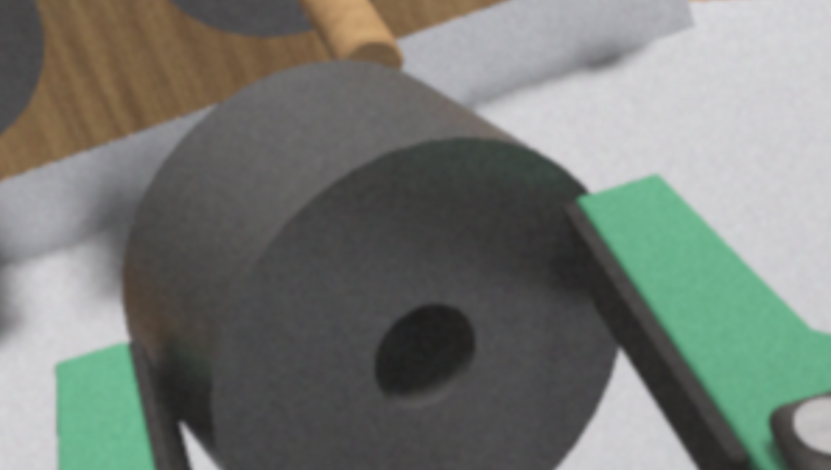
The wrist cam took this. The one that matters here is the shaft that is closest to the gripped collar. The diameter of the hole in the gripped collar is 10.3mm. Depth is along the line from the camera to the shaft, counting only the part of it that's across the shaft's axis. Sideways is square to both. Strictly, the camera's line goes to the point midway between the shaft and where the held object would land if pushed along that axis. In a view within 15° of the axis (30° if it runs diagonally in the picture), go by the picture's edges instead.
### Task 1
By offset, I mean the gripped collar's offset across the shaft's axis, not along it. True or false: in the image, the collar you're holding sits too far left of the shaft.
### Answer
True
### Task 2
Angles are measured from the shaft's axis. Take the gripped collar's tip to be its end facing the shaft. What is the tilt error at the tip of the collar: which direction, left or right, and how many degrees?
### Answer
Left, 17°
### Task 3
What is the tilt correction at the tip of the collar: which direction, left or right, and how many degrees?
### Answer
Right, 17°
